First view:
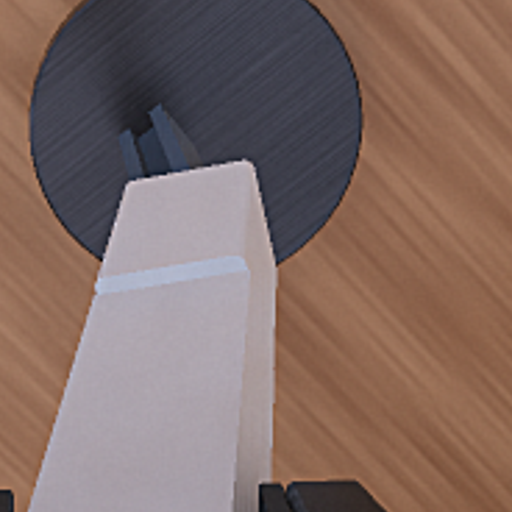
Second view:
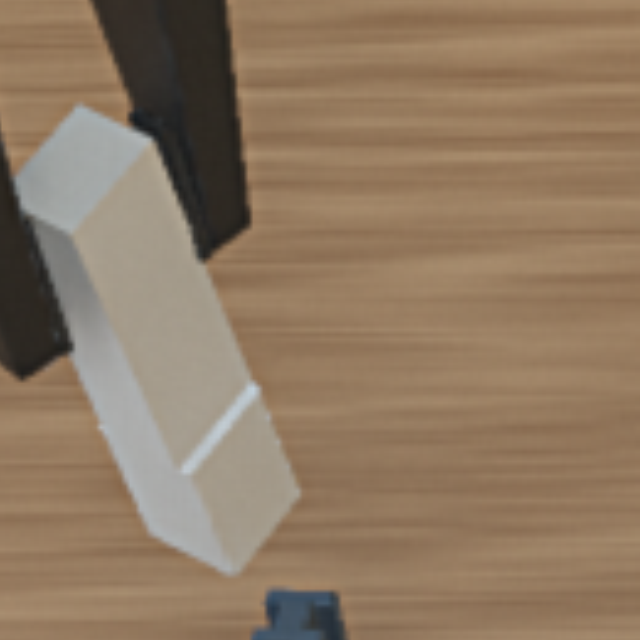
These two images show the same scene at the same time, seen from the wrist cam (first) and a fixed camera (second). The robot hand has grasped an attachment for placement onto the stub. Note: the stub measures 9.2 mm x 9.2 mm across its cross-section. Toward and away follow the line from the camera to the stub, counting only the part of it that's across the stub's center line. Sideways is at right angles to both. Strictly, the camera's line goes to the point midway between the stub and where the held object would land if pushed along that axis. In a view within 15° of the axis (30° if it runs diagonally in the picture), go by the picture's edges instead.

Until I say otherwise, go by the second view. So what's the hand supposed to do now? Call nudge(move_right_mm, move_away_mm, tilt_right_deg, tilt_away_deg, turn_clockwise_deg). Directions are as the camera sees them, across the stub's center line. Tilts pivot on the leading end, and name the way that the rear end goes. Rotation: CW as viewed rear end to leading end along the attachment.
nudge(5.3, -6.4, 6, 12, -25)
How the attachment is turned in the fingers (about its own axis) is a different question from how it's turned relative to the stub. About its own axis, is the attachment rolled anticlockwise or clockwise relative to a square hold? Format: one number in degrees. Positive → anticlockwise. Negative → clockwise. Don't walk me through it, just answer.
13
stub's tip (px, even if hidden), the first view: (201, 260)
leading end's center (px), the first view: (201, 229)
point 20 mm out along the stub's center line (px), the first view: (223, 315)
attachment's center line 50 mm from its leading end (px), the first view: (159, 487)
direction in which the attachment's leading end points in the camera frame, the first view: [0.12, -0.37, 0.92]
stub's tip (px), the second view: (293, 613)
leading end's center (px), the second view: (225, 512)
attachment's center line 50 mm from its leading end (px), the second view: (130, 296)
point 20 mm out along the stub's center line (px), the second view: (268, 505)
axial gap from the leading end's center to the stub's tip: 14 mm
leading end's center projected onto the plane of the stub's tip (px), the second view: (243, 589)
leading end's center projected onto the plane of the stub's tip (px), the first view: (187, 196)
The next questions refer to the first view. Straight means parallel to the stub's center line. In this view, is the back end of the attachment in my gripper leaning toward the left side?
Yes
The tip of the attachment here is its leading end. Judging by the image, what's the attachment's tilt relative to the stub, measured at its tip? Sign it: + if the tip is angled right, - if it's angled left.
12°
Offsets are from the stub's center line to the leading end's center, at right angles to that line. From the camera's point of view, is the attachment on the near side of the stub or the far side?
The near side.
